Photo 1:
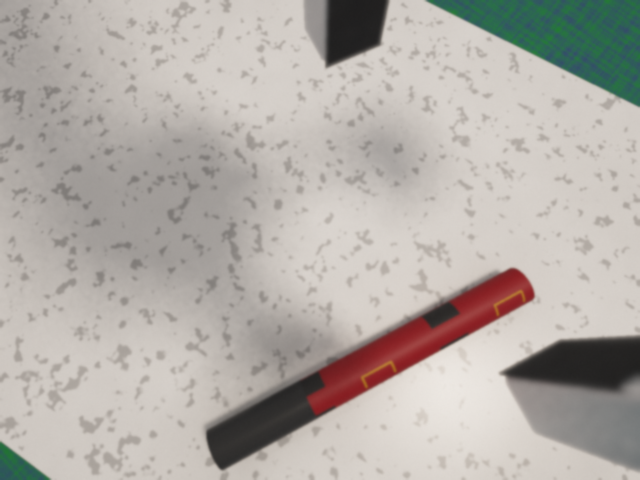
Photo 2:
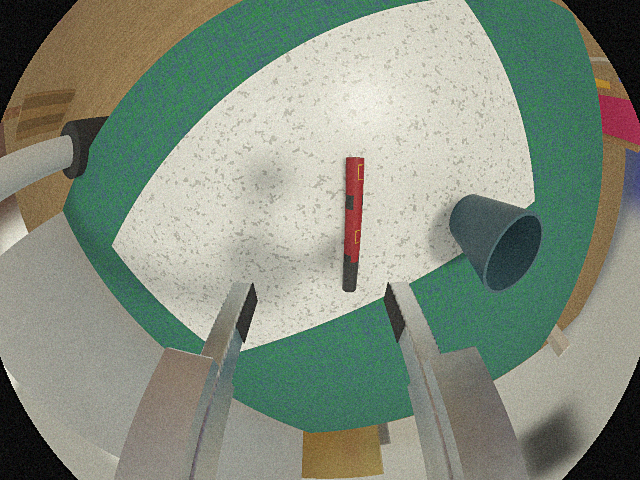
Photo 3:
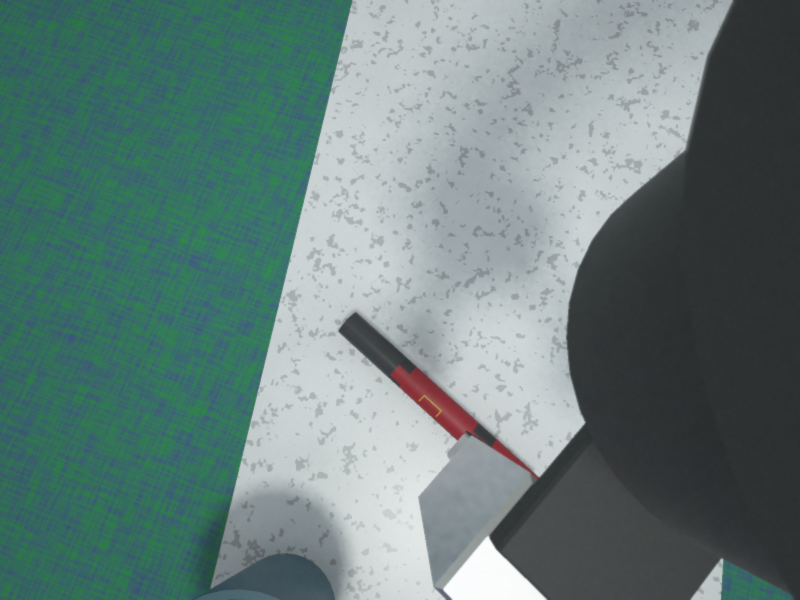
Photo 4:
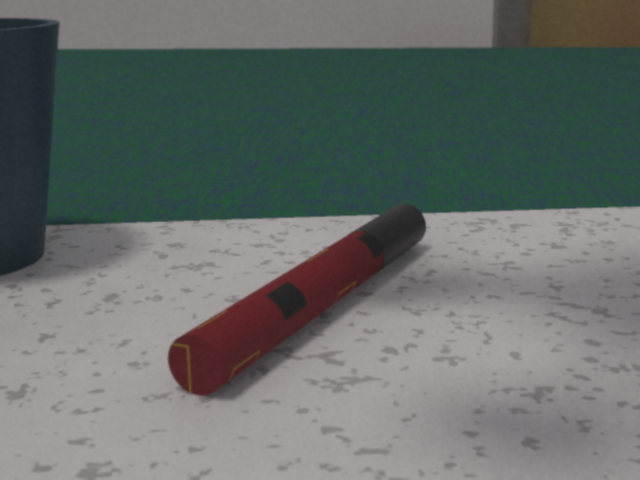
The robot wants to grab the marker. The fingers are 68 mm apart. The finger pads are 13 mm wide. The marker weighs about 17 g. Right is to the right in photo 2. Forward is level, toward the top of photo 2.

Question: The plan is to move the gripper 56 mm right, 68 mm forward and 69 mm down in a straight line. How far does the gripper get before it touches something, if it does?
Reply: All the way
